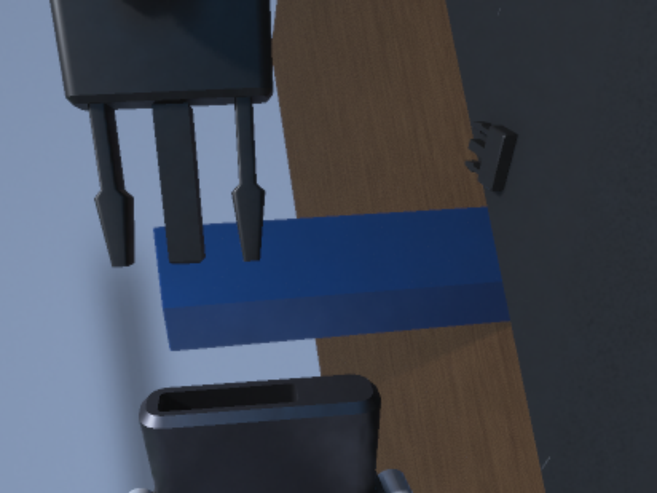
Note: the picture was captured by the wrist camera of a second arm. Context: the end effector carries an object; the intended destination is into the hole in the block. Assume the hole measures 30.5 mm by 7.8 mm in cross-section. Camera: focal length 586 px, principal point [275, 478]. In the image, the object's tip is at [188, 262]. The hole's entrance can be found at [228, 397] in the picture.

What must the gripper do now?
Swing the object's back end 2° left and 14° to the near side, pivoting on its tip. Move the object 5 mm right. Then guide it straight in.
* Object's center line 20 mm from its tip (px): [176, 138]
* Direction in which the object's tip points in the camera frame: [0.04, 0.90, 0.43]
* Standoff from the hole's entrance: 30 mm
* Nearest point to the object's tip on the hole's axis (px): [212, 260]
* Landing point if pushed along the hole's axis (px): [207, 399]
